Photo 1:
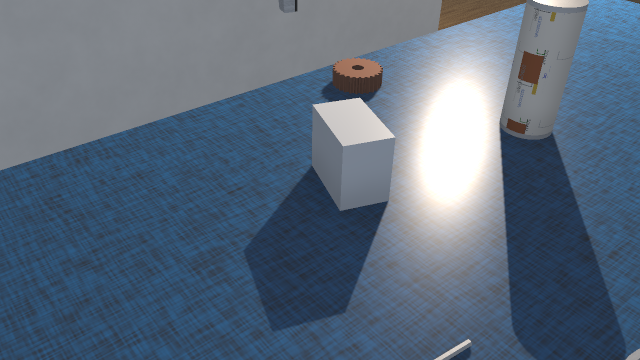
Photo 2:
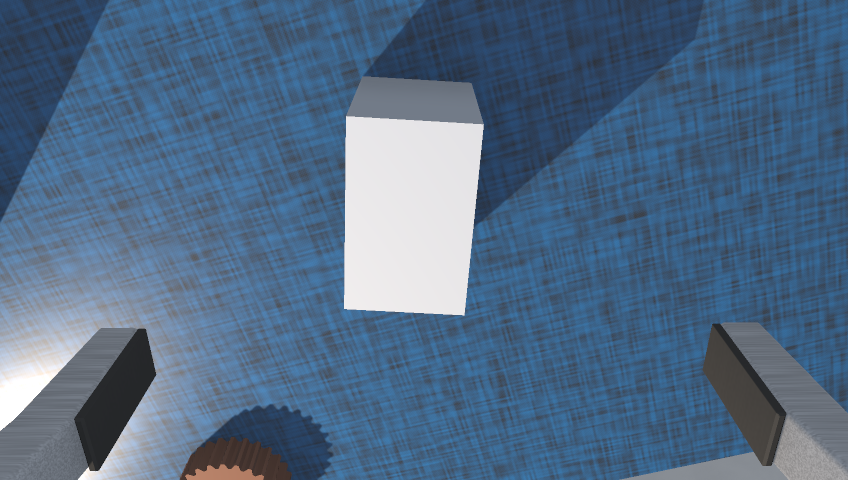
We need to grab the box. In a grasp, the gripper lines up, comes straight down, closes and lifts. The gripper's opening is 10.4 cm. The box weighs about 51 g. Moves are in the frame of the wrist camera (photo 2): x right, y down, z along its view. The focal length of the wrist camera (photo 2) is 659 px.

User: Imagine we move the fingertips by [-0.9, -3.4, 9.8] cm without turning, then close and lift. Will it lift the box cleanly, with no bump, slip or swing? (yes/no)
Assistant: no

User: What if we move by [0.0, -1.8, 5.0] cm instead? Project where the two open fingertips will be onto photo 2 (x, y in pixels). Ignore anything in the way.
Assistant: [230, 251] and [624, 247]

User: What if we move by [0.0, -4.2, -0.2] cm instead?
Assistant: [147, 128] and [710, 123]
